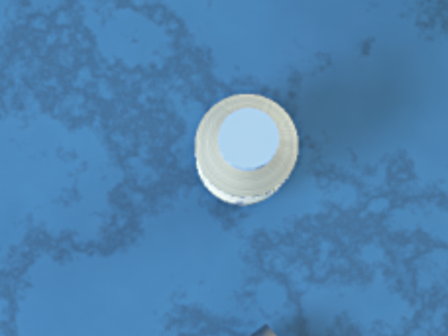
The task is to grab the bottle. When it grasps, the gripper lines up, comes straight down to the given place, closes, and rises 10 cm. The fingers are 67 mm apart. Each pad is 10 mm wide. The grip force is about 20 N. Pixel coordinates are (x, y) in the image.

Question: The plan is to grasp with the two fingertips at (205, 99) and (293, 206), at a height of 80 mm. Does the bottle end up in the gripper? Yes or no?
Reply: Yes
